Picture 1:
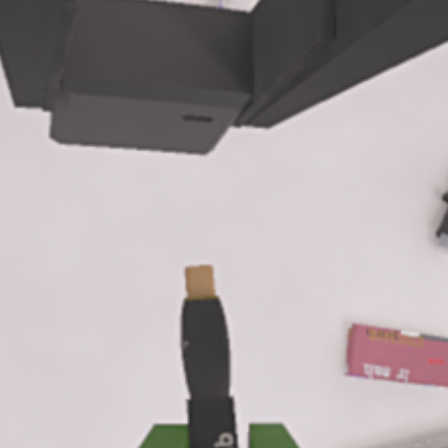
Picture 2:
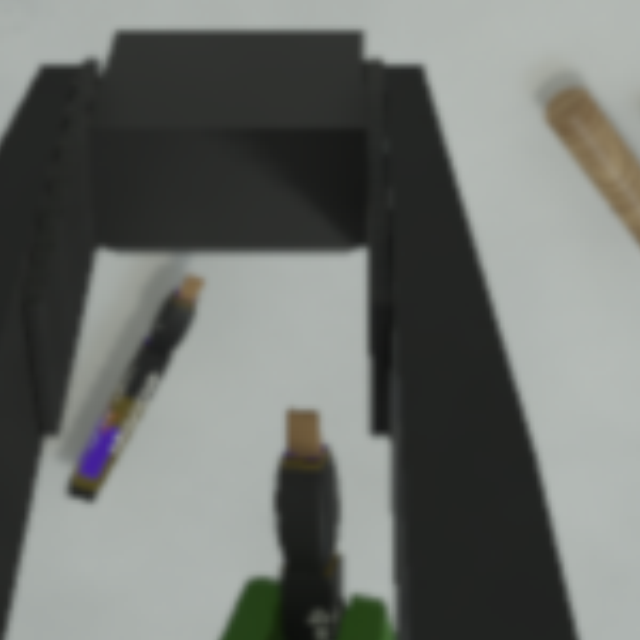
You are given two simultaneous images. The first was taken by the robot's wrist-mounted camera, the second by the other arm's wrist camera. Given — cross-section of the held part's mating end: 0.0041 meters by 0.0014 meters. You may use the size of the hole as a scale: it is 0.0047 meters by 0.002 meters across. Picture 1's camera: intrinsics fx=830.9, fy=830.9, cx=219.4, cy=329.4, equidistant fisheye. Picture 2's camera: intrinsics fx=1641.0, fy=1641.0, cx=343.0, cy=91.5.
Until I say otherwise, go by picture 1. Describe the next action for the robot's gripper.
Tilt the held part's tail end 5° left and 9° to the far side, pivoting on its leading end. Turn it 15° clockwise, as seen from its tail end. Shift the held part 1.7 mm to the far side. Then slide it straight in.
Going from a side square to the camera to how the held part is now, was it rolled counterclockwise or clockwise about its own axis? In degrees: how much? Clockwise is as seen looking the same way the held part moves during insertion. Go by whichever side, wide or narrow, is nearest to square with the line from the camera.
Unclear from this view: somewhere between 9° clockwise and 24° counterclockwise. I'd look again from closer, or from another side.
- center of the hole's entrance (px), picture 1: (197, 118)
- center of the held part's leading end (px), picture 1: (198, 267)
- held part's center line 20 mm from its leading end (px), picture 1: (210, 405)
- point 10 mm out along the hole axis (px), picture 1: (197, 181)
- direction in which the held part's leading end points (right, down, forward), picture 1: [-0.09, -0.95, 0.30]
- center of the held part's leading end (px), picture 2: (302, 412)
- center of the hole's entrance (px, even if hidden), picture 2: (302, 228)
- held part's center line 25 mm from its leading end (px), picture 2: (312, 602)
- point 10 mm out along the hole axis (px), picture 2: (303, 305)
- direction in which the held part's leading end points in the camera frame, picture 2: [-0.04, -0.96, -0.29]
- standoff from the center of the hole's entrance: 23.3 mm
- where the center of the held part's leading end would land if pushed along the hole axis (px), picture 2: (299, 236)
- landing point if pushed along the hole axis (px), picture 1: (198, 114)
